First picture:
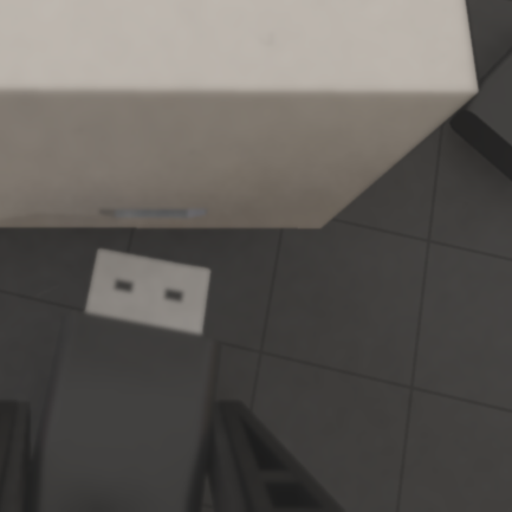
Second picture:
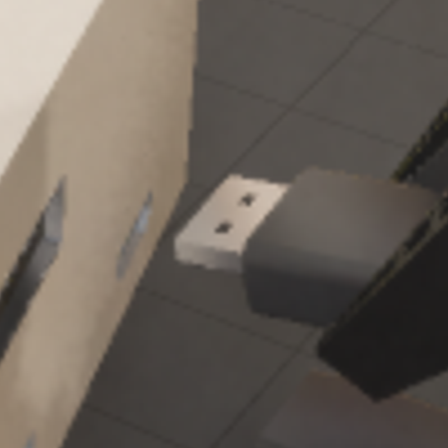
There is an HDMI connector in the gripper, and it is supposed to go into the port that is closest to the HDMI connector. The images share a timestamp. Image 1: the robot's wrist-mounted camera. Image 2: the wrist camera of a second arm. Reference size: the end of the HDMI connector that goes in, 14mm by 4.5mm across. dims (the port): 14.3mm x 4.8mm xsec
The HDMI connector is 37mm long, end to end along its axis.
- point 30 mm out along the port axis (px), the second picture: (402, 302)
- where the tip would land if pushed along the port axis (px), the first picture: (151, 204)
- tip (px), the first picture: (152, 264)
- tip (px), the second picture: (202, 223)
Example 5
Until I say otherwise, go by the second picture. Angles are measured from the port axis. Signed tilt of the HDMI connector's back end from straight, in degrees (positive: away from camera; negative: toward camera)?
-14.5°
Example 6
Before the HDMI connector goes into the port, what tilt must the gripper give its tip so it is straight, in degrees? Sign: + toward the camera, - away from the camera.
+14.5°
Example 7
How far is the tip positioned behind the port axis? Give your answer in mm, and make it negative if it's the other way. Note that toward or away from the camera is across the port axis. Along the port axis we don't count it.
-3.1
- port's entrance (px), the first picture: (152, 213)
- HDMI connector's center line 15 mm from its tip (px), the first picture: (132, 382)
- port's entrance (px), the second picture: (134, 239)
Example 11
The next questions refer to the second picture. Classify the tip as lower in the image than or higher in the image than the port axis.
higher
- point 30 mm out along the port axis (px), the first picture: (156, 449)
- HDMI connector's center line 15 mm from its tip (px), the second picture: (329, 248)
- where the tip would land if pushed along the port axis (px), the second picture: (135, 208)
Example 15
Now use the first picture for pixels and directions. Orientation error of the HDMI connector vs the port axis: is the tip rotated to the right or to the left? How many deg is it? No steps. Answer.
right, 9.9°
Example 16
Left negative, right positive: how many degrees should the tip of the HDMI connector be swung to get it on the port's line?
-9.9°
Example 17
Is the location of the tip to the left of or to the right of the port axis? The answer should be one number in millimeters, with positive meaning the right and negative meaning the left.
-0.1
